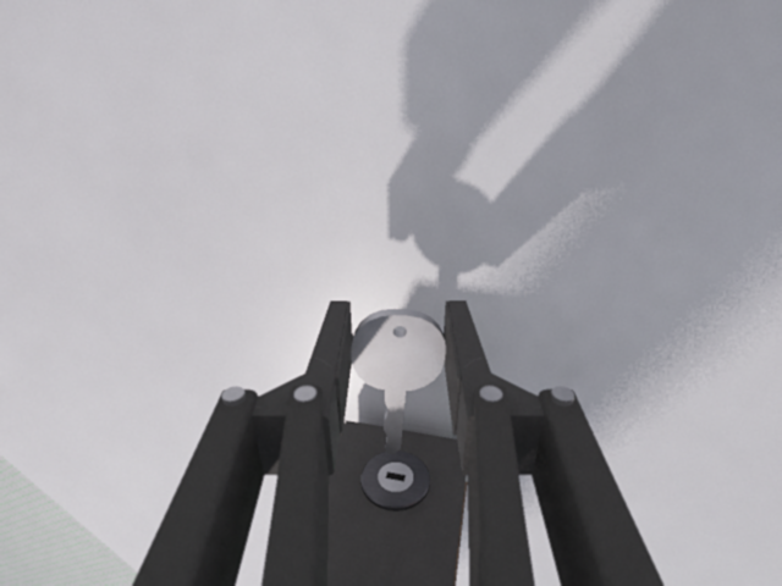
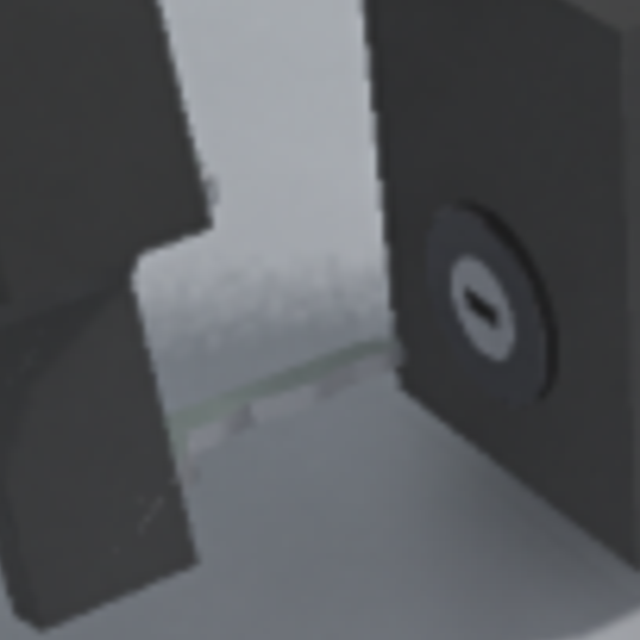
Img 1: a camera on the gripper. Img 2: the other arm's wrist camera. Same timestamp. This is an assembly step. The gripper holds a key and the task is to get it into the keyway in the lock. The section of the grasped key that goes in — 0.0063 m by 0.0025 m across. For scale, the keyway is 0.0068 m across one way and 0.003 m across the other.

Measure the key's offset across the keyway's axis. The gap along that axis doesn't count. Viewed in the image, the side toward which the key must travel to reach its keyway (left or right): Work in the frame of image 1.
Right

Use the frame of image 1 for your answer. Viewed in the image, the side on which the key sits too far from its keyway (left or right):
Left

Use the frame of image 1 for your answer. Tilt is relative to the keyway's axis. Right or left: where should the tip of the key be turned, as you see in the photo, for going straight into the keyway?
right

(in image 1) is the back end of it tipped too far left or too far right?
right

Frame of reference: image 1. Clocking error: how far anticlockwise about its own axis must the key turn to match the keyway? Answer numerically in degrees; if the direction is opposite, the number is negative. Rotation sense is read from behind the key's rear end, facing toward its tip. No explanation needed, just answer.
-12.1

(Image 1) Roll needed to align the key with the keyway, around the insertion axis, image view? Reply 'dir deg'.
cw 12.1

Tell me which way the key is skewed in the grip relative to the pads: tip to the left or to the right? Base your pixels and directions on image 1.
left
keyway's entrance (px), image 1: (395, 476)
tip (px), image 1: (390, 451)
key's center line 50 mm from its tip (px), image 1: (399, 328)
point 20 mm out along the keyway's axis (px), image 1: (396, 435)
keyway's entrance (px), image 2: (482, 308)
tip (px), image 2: (399, 349)
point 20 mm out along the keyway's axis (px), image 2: (334, 367)
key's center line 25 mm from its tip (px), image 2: (201, 425)
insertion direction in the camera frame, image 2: [0.77, -0.41, 0.49]
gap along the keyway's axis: 12.6 mm
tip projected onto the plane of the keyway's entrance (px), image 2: (491, 312)
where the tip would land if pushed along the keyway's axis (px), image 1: (390, 476)

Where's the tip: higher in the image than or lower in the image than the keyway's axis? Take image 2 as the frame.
lower

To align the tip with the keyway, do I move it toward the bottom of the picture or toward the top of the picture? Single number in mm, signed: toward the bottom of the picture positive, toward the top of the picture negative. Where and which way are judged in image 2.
-0.8
